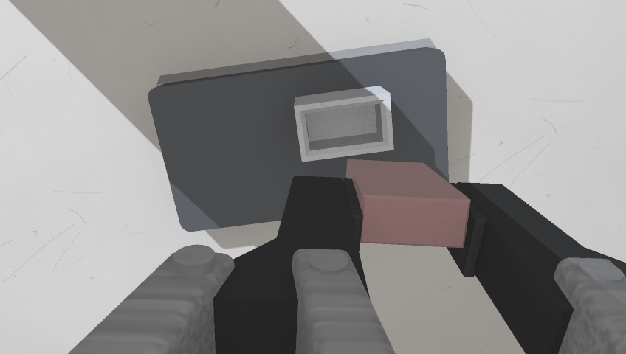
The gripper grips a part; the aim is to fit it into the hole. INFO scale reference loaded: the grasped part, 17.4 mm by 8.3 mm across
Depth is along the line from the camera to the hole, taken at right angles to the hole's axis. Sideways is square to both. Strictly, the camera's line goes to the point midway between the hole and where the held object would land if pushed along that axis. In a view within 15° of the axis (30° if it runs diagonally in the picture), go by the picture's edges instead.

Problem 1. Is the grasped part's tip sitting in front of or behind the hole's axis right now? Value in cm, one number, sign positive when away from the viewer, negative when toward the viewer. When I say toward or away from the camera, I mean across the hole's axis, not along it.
1.20
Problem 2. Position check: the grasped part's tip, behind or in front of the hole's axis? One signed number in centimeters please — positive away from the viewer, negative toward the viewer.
1.20
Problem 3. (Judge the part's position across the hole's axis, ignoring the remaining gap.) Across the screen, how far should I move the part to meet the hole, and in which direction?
3.1 mm to the left
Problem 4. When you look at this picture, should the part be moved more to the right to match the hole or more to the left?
left
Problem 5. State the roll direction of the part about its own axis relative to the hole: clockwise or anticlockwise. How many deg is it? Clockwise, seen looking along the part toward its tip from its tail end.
Clockwise, 10°
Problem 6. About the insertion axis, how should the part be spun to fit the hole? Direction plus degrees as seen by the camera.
CCW 10°
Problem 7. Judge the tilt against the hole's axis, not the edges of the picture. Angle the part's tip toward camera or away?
toward
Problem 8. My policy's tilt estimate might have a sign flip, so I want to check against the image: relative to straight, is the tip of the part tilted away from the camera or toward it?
The tip is tilted away from the camera.
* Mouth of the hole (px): (344, 128)
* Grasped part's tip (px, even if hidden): (383, 178)
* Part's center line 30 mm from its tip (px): (412, 219)
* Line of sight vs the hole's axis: 13°
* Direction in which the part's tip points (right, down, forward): [0.01, -0.24, 0.97]
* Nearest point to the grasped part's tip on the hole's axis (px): (349, 139)
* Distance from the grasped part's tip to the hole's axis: 1.24 cm
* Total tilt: 6°
